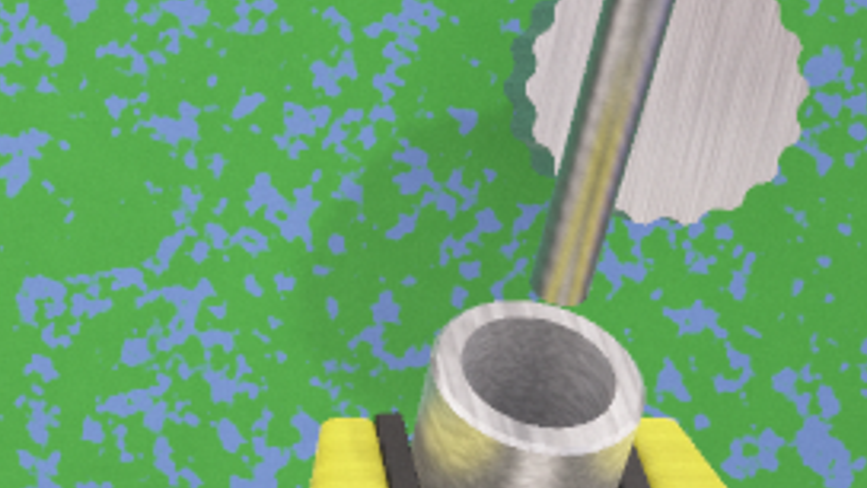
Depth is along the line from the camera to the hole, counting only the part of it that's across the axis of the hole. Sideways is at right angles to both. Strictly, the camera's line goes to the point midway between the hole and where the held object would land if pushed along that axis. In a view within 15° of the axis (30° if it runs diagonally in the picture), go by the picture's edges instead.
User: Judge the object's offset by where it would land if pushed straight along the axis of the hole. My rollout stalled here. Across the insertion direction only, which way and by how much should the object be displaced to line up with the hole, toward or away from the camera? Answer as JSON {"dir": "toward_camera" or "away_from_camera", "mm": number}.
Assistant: {"dir": "toward_camera", "mm": 1.5}

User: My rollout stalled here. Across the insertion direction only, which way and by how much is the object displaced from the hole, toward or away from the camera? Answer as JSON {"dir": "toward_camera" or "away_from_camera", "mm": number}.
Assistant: {"dir": "away_from_camera", "mm": 1.5}
